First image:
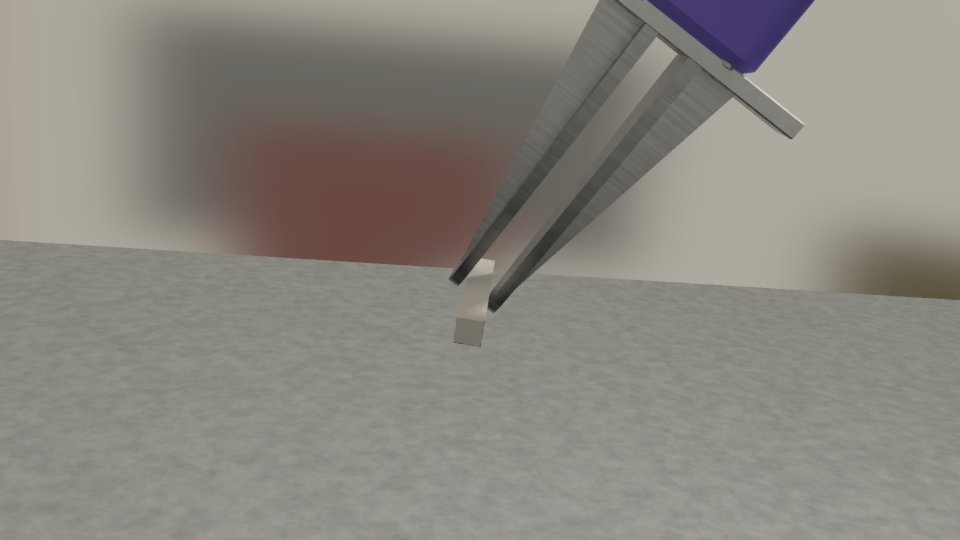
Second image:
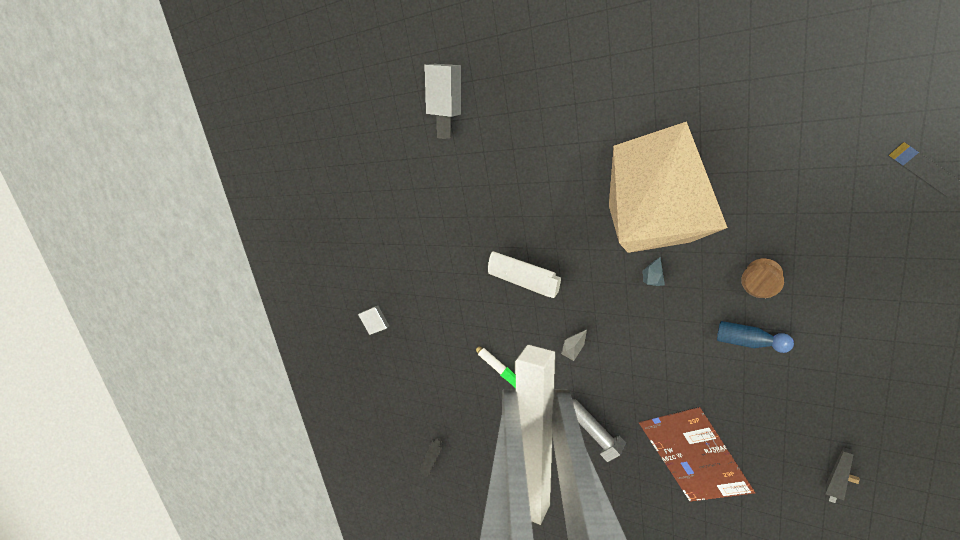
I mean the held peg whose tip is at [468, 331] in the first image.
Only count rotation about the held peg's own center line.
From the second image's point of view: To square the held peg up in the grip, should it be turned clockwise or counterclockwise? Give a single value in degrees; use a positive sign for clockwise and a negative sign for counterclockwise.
-28
